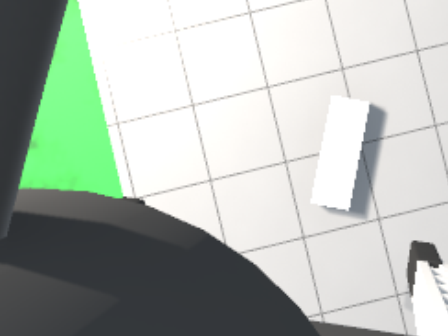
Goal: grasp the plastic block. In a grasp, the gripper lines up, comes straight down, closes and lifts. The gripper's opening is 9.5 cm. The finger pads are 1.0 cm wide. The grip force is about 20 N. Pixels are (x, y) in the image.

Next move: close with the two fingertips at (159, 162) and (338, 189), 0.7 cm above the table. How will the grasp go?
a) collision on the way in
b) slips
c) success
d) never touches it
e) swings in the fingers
a
